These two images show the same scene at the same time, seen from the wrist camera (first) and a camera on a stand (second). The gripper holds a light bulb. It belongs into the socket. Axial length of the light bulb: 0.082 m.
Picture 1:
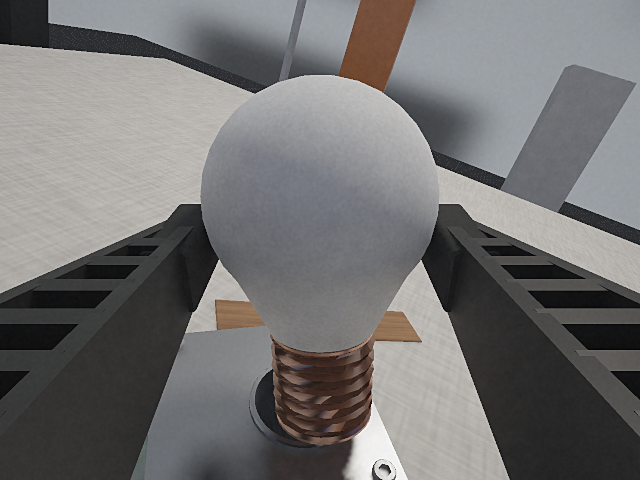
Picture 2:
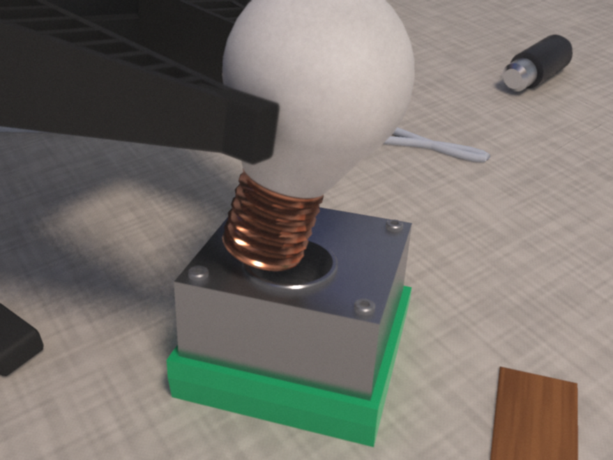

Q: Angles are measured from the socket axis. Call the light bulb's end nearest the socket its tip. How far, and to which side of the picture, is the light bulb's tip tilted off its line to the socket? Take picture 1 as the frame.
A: 9° to the right

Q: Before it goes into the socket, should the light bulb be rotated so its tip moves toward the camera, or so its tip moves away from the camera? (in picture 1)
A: It should be rotated so its tip moves away from the camera.

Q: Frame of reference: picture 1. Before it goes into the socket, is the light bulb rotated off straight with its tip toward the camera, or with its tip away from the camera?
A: It's rotated with its tip toward the camera.

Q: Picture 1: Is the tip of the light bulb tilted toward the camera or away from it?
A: toward

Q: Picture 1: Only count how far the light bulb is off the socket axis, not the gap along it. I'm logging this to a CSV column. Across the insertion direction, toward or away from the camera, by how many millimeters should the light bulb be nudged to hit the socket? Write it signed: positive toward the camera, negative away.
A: -6.2

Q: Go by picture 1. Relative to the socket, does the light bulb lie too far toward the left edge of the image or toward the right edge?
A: It lies too far toward the right edge.
